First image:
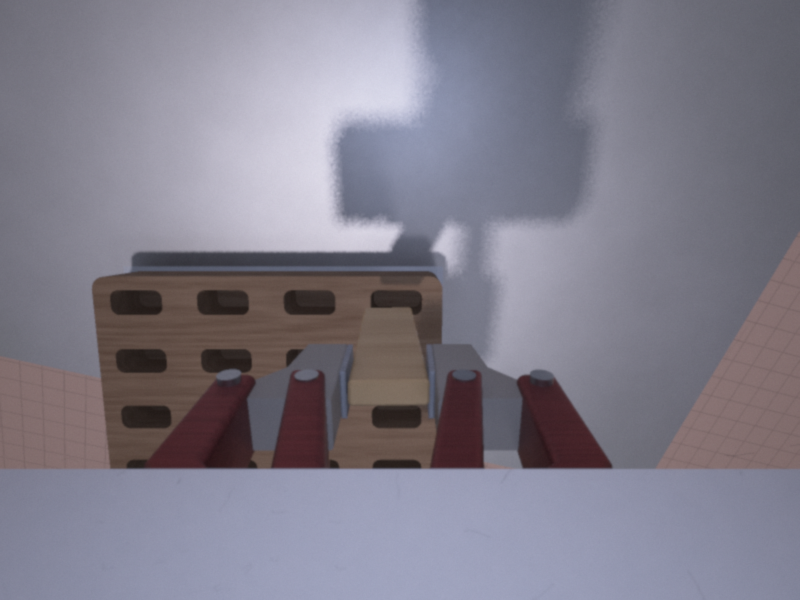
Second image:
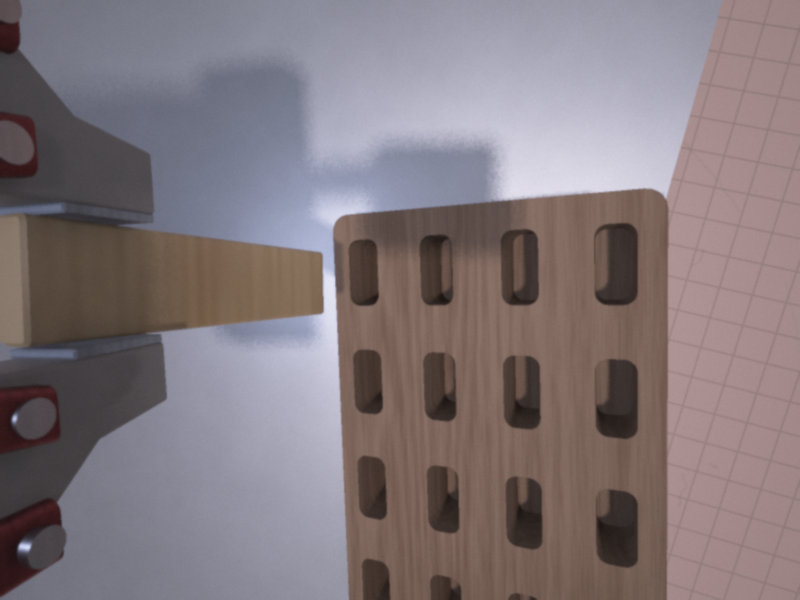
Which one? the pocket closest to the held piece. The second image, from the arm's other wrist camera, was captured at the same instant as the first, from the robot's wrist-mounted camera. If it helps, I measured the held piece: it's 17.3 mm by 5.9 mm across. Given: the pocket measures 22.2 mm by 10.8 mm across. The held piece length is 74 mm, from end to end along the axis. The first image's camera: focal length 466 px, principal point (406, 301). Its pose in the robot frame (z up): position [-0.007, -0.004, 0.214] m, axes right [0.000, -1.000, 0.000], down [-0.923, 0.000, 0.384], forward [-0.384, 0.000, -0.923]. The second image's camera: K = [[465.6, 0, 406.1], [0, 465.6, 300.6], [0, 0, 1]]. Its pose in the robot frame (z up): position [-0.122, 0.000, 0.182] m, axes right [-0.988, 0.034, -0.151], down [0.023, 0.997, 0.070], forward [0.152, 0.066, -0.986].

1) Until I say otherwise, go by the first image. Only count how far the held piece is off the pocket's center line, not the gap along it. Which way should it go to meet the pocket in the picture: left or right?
Right
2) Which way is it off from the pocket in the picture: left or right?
Left
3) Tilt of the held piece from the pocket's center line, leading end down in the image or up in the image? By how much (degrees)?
2° up
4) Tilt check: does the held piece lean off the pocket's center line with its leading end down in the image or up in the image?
Up
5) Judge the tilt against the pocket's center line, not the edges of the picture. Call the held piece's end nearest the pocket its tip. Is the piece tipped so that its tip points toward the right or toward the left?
Its tip points toward the left.
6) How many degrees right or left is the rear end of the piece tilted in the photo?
2° right.
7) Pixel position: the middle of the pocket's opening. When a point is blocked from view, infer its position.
(396, 302)
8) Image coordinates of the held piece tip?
(388, 315)
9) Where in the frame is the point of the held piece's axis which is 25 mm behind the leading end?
(388, 332)
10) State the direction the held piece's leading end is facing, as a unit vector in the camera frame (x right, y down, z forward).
[-0.04, -0.19, 0.98]
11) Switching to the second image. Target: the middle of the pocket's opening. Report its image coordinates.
(363, 272)
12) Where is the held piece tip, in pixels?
(315, 283)
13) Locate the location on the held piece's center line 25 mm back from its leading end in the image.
(257, 282)
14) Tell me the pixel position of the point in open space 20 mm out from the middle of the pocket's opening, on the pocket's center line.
(331, 273)
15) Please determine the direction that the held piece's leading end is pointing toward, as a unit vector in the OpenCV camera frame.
[0.35, -0.03, 0.94]
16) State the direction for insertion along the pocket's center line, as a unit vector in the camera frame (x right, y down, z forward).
[0.38, -0.07, 0.92]
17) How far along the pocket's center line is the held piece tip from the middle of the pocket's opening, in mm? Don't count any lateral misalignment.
29.2 mm
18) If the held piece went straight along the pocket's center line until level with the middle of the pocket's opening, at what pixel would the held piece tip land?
(364, 279)
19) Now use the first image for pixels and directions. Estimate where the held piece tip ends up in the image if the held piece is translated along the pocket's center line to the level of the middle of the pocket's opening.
(390, 302)
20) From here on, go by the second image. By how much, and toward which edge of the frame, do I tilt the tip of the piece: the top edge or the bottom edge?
2° toward the top edge
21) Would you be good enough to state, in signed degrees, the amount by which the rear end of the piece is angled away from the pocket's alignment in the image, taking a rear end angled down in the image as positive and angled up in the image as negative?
-2°
